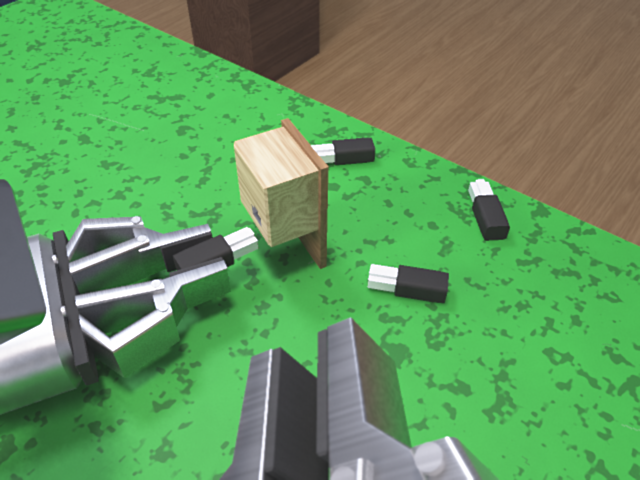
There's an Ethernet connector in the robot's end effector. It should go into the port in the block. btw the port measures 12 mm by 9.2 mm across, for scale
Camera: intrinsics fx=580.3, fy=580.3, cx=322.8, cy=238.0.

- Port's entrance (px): [256, 215]
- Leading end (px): [252, 237]
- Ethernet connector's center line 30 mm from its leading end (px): [202, 260]
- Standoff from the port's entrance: 4 mm

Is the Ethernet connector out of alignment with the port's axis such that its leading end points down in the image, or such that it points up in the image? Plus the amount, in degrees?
Up, 4°

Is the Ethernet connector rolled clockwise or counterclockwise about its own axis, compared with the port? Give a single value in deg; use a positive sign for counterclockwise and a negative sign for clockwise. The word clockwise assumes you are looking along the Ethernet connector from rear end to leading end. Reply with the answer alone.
0

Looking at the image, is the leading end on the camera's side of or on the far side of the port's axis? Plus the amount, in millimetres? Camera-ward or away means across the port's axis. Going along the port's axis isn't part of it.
Far side, 10 mm

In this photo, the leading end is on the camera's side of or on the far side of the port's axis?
Far side

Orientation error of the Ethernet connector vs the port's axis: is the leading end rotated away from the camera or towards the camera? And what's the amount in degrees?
Away, 3°

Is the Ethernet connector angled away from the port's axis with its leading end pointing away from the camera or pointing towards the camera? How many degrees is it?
Away, 3°
